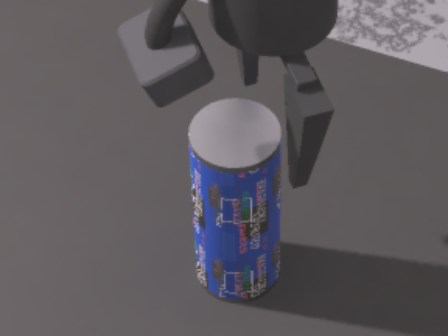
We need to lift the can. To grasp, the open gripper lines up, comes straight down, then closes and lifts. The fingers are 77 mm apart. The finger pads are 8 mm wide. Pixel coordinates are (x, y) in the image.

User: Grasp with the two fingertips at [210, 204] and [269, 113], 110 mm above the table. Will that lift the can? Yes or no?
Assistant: Yes
